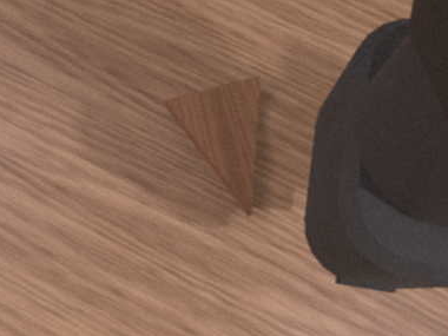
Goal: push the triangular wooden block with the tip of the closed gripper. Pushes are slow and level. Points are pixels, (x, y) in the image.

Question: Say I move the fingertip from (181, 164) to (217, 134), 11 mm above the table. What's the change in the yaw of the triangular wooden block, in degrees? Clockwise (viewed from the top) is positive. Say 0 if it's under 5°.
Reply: 0
